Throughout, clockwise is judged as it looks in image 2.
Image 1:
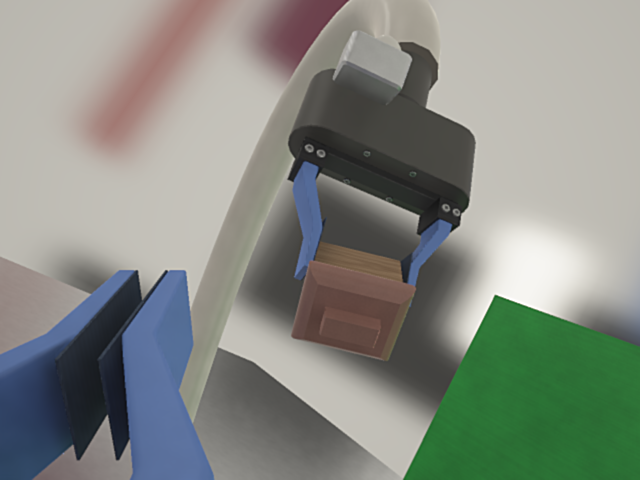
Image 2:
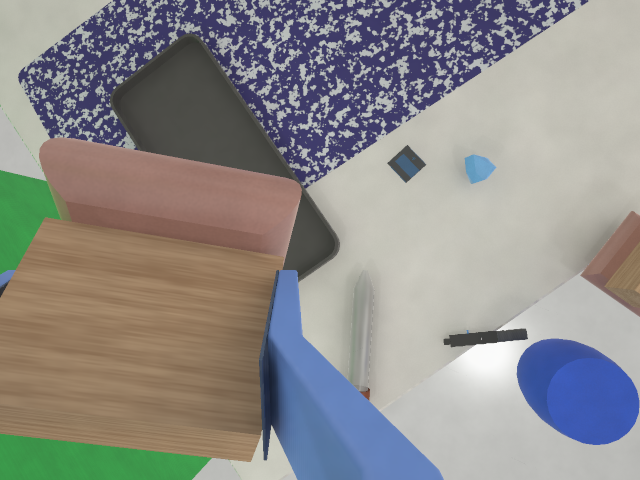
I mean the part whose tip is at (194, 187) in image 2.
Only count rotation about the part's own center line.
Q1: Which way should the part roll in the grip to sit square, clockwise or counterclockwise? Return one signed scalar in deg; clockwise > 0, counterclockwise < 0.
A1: -11
